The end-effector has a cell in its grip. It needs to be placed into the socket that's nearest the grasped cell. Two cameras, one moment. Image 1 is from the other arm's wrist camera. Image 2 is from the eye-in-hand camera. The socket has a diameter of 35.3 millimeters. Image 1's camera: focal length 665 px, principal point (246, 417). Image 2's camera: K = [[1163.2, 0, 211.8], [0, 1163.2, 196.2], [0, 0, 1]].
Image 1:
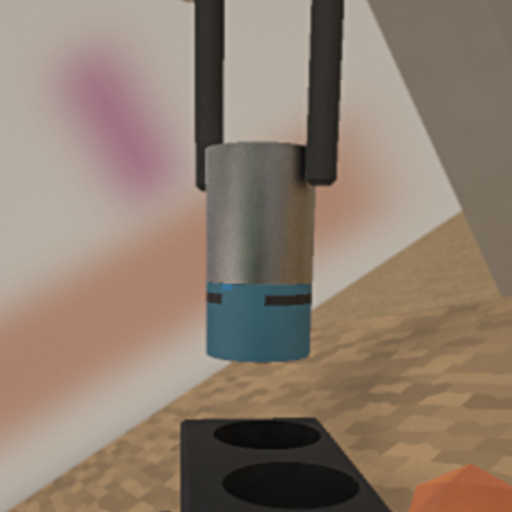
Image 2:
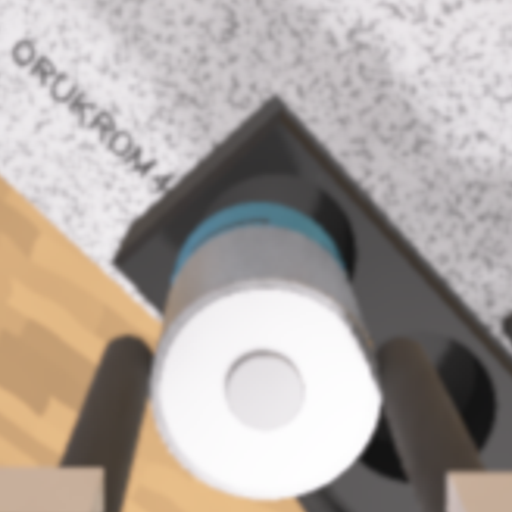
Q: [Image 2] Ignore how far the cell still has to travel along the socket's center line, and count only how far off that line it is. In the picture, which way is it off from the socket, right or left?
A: left

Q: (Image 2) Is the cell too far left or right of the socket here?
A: left

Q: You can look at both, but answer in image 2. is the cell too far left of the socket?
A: yes
